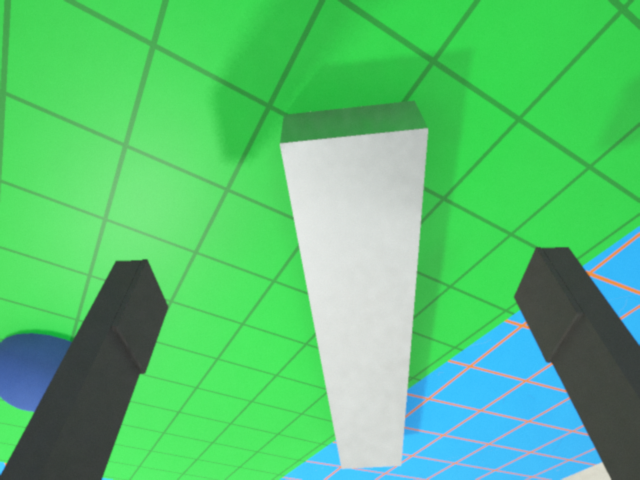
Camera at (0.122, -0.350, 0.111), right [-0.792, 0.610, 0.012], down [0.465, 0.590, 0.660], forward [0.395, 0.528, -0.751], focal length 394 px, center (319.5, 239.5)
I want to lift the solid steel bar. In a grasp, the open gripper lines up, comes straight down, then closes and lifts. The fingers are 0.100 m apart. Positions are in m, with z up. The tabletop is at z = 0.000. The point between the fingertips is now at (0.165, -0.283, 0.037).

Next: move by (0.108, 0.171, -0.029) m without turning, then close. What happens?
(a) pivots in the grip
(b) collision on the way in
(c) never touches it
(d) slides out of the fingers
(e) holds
a

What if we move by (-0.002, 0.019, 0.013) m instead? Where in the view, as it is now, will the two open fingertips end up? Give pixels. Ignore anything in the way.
(208, 353) and (576, 343)

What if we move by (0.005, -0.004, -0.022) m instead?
(160, 231) and (476, 221)

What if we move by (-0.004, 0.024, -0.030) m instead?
(245, 251) and (523, 243)

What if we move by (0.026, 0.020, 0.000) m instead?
(160, 349) and (465, 340)

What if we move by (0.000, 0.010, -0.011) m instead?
(195, 273) and (519, 263)

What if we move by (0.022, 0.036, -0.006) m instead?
(209, 351) and (490, 343)
